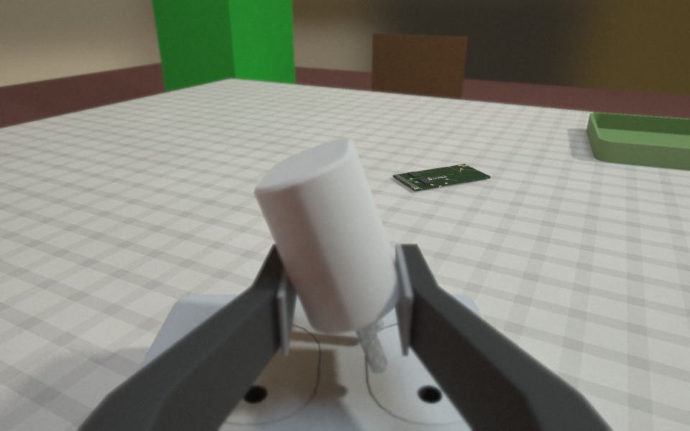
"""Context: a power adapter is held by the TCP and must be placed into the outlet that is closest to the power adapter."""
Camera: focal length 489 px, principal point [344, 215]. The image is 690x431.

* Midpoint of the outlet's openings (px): [424, 366]
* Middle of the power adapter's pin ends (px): [378, 346]
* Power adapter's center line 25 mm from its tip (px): [345, 260]
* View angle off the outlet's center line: 48.9°
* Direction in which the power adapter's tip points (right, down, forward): [0.34, 0.90, 0.26]
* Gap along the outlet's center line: 6 mm
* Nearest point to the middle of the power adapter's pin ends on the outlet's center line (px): [425, 347]
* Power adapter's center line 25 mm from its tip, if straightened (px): [381, 261]
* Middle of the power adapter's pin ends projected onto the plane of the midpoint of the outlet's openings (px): [378, 366]
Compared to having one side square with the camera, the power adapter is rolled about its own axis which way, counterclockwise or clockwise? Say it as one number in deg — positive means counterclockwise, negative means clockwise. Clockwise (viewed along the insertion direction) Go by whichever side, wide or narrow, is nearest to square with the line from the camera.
-9.1
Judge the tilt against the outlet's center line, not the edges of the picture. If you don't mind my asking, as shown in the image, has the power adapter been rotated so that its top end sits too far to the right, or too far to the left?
Its top end sits 21.0° too far to the left.
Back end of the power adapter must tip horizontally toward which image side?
Right
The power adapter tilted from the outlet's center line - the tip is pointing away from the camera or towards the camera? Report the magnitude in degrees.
5.2° towards
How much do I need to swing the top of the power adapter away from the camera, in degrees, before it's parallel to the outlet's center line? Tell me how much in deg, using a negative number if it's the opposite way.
-5.2
